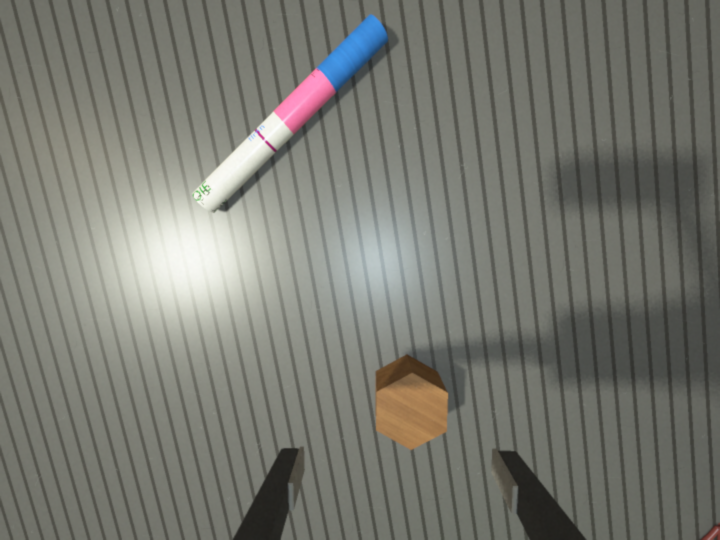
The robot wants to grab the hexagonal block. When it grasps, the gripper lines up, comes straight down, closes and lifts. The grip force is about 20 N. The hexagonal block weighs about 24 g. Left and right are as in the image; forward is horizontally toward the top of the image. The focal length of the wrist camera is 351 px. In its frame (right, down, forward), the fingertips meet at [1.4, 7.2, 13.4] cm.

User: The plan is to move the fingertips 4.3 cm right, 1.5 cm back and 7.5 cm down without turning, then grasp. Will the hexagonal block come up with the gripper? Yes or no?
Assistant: No

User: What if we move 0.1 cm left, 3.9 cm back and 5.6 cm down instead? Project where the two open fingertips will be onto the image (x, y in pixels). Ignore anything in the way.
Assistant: [322, 457] and [451, 458]
